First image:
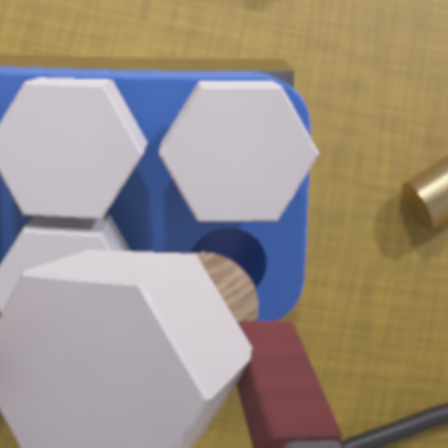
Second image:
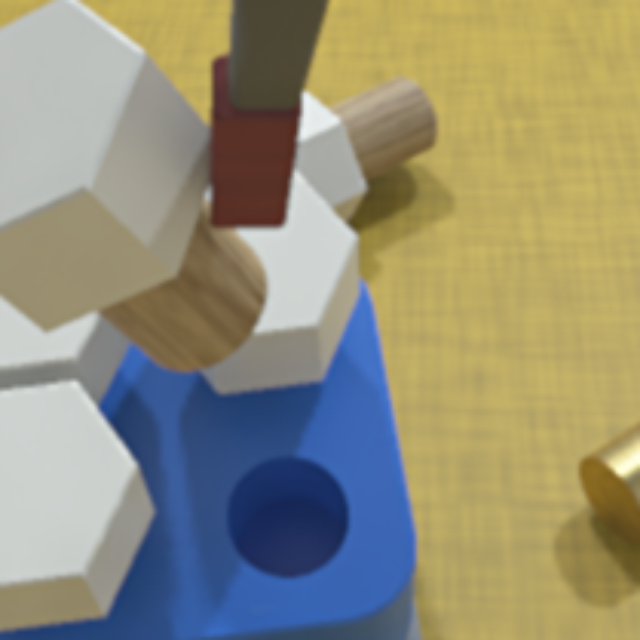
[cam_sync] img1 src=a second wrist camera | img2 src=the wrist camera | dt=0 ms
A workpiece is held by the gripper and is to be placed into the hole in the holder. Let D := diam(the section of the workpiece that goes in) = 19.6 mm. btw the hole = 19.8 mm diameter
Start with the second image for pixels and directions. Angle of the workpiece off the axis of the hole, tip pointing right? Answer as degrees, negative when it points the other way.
+21
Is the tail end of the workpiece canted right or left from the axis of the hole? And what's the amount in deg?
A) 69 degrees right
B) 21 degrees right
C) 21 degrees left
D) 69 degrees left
C
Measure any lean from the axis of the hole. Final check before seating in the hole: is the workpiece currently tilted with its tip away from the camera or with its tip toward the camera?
It is tilted with its tip 6° toward the camera.
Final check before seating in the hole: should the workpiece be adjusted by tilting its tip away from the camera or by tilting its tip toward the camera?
It should be adjusted by tilting its tip 6° away from the camera.
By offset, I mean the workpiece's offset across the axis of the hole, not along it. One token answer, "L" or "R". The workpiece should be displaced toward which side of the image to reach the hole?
R
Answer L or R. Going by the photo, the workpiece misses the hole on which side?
L
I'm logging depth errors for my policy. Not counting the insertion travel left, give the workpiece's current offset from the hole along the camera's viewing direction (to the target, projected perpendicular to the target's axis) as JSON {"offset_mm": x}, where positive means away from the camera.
{"offset_mm": 9.5}
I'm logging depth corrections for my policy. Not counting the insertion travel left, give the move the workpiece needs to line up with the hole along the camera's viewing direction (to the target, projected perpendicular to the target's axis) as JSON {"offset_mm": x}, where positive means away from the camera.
{"offset_mm": -9.5}
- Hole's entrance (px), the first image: (227, 264)
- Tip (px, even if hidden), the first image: (208, 302)
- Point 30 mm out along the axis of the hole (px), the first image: (234, 304)
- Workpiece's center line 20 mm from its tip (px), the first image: (165, 331)
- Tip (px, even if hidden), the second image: (207, 309)
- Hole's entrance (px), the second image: (287, 515)
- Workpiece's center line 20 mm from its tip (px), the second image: (132, 235)
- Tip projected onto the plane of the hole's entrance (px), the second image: (241, 466)
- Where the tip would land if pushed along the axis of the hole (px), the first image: (202, 230)
